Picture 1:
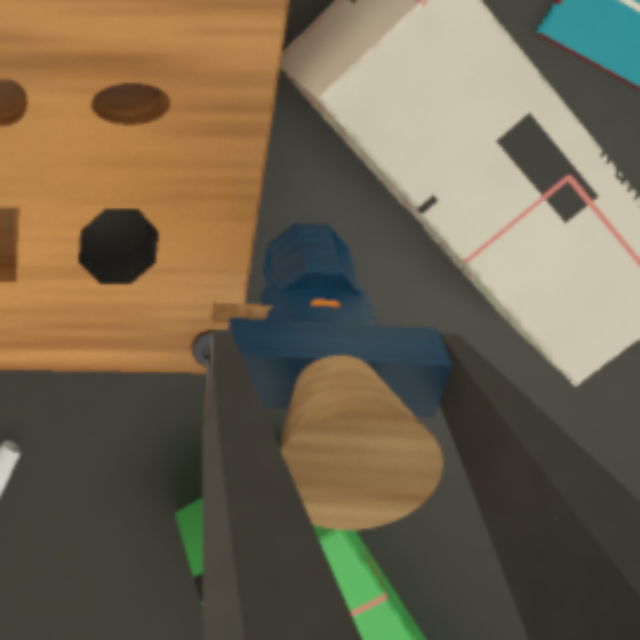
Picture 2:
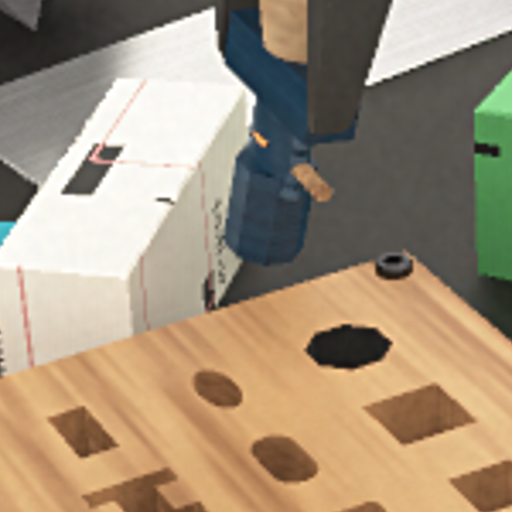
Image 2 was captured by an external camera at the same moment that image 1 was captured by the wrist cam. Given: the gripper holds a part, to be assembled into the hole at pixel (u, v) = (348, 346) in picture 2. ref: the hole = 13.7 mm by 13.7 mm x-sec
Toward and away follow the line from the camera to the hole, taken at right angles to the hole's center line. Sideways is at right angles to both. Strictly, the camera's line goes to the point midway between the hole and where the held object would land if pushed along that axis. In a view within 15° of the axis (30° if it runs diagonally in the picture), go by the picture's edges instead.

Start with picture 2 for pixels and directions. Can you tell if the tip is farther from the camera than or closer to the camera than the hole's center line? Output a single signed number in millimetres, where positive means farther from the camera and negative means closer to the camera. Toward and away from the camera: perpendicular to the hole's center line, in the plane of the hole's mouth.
28.3
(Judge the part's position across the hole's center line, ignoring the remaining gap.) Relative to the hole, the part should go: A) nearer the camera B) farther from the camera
A
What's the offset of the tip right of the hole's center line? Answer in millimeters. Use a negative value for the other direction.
-13.5
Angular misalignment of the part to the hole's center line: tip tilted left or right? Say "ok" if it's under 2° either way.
Left
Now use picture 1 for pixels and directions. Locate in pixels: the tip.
(304, 256)
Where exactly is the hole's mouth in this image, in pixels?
(118, 246)
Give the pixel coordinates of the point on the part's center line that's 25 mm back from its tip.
(323, 336)
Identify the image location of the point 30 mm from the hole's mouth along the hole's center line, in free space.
(139, 308)
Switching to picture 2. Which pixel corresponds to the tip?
(262, 246)
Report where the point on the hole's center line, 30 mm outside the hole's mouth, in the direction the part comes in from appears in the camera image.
(339, 188)
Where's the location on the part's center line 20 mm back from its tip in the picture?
(279, 144)
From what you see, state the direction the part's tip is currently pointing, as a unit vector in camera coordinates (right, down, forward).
[-0.11, 0.82, 0.56]
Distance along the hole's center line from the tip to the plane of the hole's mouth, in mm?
4.4 mm
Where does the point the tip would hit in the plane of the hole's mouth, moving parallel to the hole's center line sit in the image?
(264, 268)
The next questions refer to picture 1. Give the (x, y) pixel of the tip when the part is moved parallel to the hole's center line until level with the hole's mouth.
(298, 248)
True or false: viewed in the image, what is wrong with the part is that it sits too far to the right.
True
